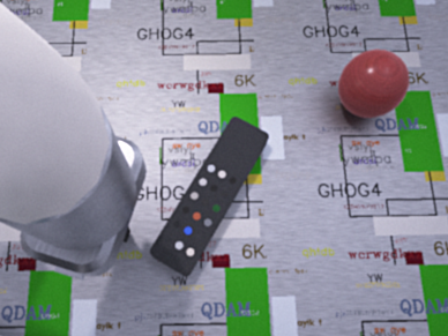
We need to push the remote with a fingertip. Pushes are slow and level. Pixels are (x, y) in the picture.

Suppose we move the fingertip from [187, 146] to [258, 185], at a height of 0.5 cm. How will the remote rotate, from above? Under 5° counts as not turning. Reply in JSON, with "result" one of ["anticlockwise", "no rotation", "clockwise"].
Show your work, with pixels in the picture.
In the picture, it goes mostly right.
The center of mass is at [211, 194].
The push's line passes above the center of mass.
Pushing right, above the center of mass, turns it clockwise.
Answer: {"result": "clockwise"}
